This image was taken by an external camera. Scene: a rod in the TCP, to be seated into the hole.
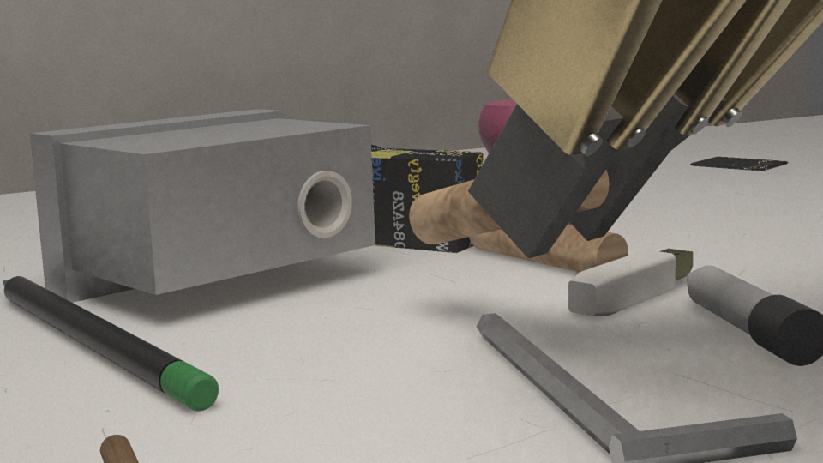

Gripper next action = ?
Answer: Swing the rod's rear end 14° toward the bottom of the picture and 10° to the far side, pivoting on its leading end. Shift the rod 0.5 mm toward the bottom of the picture and 0.7 mm to the far side. Then slide it straight in.
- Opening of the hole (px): (326, 204)
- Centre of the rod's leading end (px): (430, 218)
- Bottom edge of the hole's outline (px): (323, 228)
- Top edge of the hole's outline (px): (330, 180)
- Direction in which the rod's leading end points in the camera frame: [-0.57, 0.15, 0.81]
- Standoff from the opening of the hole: 43.3 mm
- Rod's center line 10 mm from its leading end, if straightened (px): (457, 223)
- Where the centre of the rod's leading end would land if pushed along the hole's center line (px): (325, 202)
